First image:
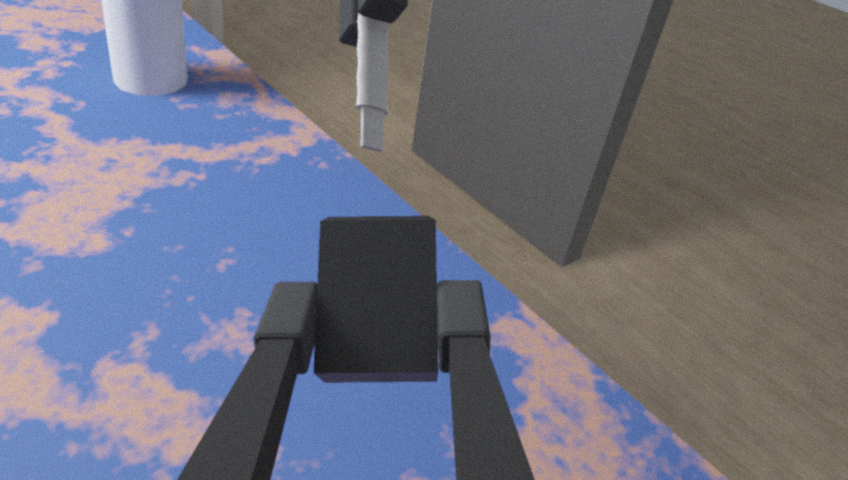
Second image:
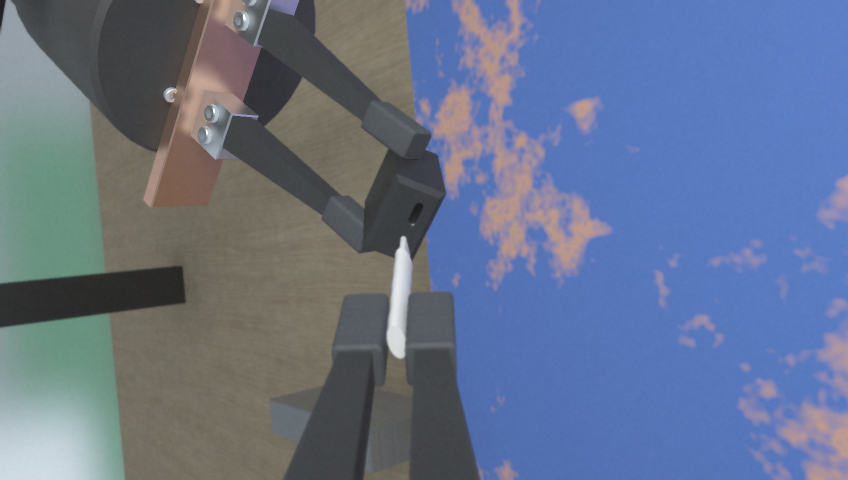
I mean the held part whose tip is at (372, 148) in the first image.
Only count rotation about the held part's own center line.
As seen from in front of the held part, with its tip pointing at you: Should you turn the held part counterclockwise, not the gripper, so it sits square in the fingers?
yes

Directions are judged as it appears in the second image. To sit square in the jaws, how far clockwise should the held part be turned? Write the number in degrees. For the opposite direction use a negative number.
9

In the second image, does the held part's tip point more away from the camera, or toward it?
away
